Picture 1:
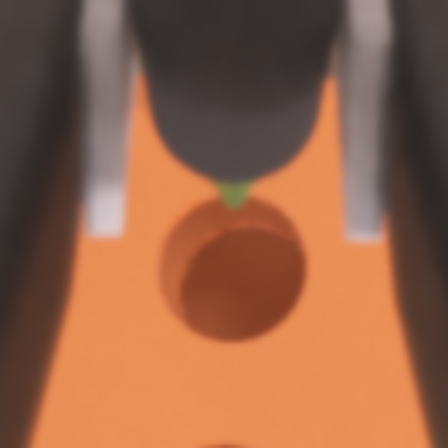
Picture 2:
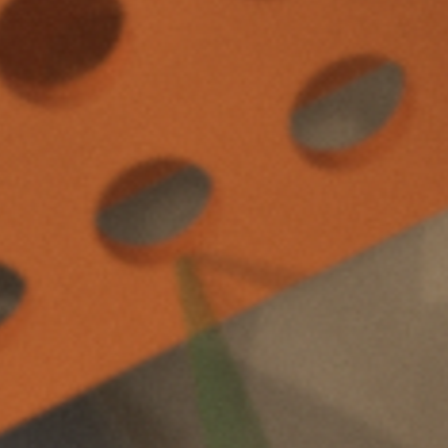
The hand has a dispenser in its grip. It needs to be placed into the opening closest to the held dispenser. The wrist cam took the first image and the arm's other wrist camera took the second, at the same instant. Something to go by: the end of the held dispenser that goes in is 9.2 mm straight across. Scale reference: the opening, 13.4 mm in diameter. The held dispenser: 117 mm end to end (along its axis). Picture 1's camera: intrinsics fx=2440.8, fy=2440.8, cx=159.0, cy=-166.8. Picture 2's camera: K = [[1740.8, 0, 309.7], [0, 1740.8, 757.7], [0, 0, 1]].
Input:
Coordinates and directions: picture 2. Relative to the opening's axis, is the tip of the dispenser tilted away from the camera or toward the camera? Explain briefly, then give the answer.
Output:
Tip at [183, 262]
20 mm back along its center line: [223, 401]
If it were straight, that would be at [232, 393]
The difference has a component of 5.1 px away from the camera
At about 7.31 px/mm, that's 5.1 / 7.31 = 0.7 mm
Its rear end leans asin(0.7 / 20) = 2° that way, so its tip points toward the camera
Answer: Toward

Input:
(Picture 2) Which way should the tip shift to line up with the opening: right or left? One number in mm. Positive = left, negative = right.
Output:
0.6

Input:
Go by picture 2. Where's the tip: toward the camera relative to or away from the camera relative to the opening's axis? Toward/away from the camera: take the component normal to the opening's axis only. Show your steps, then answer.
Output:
Tip at [183, 262], opening at [158, 213]
Gap along the axis ≈ 1.5 mm
Pushed straight in, it lands at [179, 253]
Its miss has a component of 44.4 px away from the camera
Scale that way ≈ 7.76 px/mm
Offset = 44.4 / 7.76 = 5.7 mm
Answer: Away
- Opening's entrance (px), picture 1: [231, 265]
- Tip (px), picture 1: [233, 198]
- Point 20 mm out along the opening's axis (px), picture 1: [216, 242]
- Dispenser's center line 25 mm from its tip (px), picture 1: [234, 151]
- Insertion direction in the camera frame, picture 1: [0.09, 0.26, 0.96]
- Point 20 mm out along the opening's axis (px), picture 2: [207, 344]
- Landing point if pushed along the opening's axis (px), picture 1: [234, 200]
